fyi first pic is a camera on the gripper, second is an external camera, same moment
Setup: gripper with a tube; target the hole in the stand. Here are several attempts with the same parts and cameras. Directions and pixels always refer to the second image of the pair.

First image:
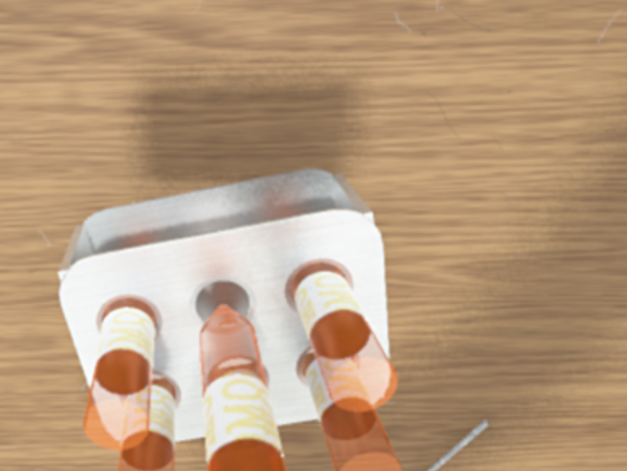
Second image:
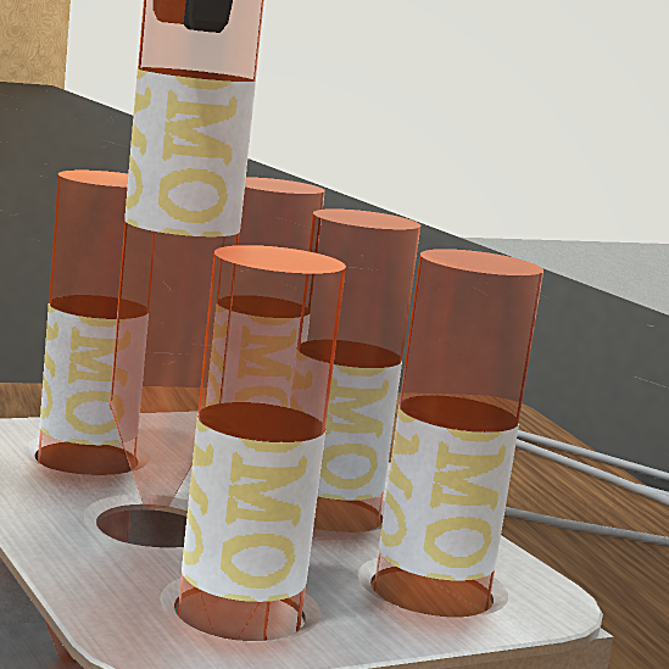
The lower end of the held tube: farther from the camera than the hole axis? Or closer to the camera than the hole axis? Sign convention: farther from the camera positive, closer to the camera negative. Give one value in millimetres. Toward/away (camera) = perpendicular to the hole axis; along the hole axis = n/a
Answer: 0

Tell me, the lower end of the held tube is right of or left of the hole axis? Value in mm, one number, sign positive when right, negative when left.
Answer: 0

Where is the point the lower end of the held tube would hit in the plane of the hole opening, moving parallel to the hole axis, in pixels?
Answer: (154, 519)

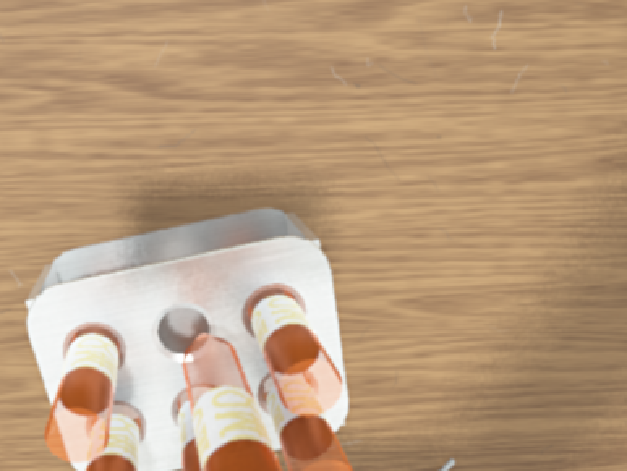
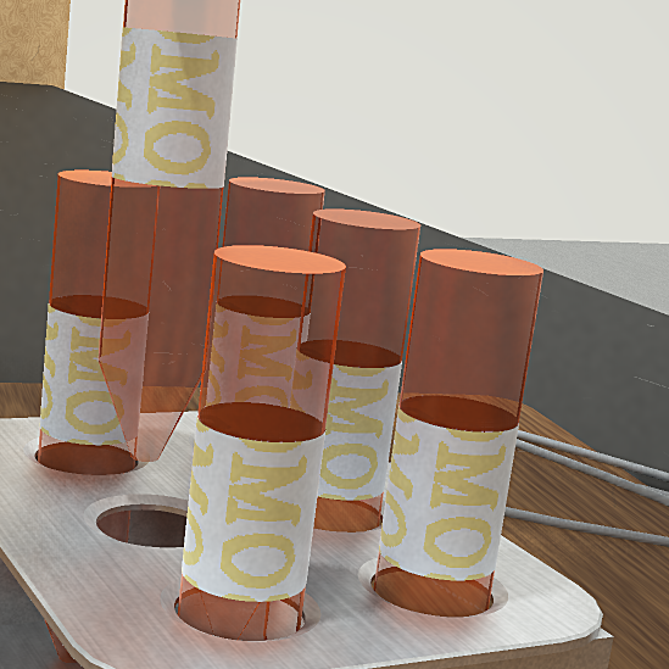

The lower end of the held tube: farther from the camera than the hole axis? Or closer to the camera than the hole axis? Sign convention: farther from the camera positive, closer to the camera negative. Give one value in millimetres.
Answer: 5

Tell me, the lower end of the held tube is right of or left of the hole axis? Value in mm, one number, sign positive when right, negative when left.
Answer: -2

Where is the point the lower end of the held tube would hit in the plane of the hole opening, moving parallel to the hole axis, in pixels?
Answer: (140, 505)

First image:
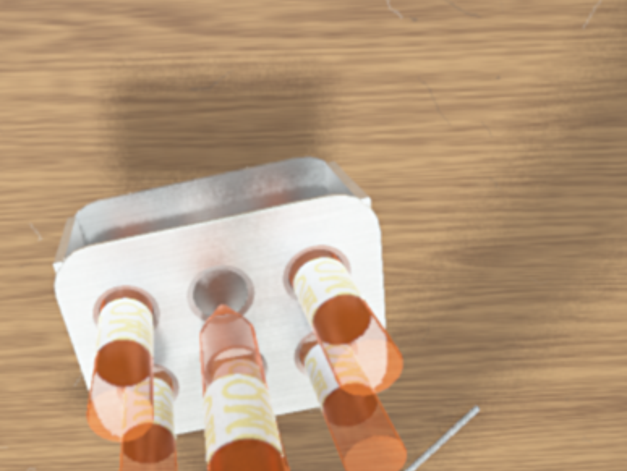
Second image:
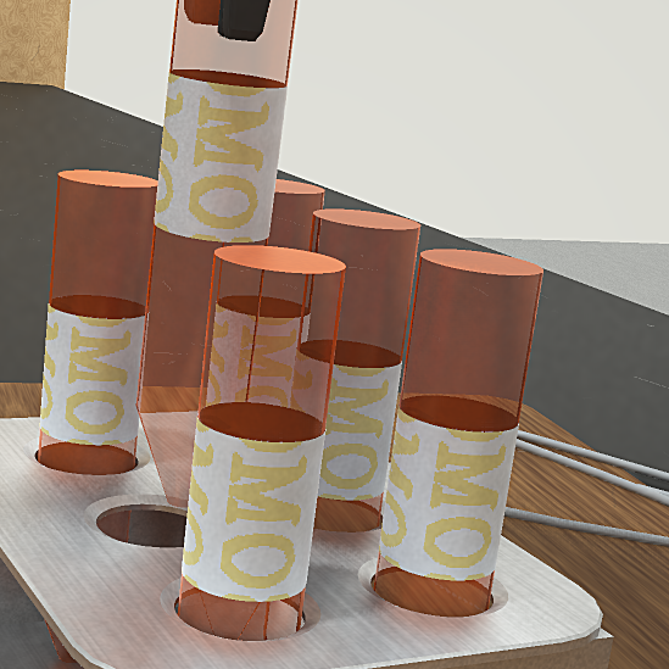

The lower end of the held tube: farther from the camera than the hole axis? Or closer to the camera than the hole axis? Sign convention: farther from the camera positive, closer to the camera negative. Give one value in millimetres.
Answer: 1

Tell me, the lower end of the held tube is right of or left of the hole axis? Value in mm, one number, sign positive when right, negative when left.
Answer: 3

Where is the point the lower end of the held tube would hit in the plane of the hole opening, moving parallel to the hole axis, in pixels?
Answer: (179, 518)

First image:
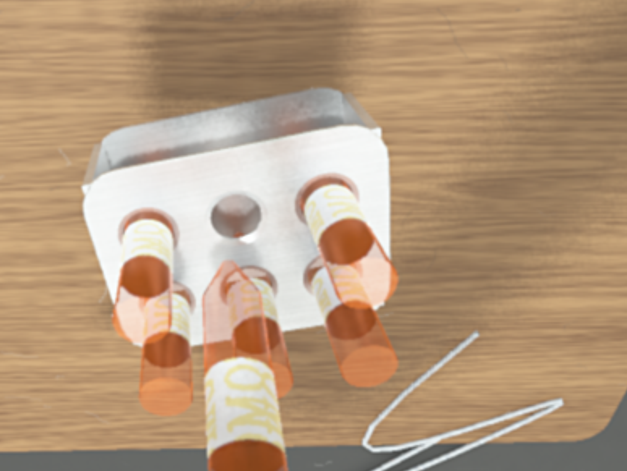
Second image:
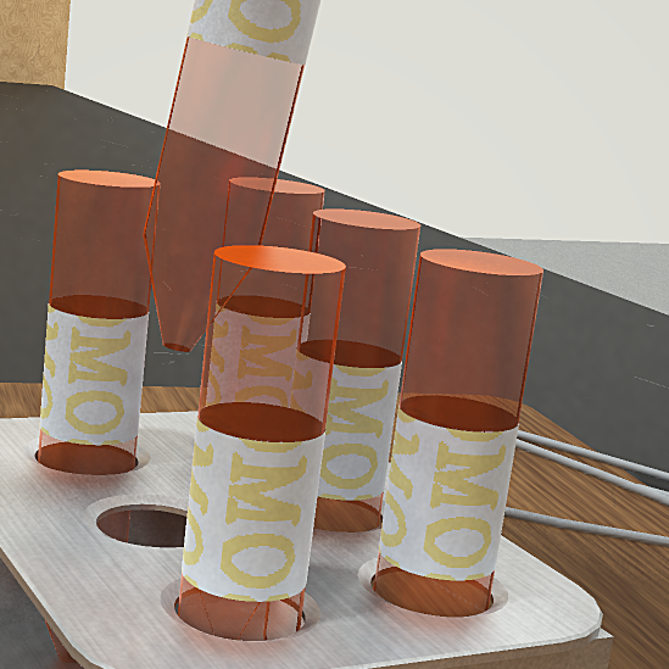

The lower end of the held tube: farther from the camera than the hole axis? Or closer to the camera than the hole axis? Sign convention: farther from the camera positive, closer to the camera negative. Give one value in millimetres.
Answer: -5

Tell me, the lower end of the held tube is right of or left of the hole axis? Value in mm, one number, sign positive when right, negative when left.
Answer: 1

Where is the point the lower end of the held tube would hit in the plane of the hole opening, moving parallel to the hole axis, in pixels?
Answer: (159, 532)
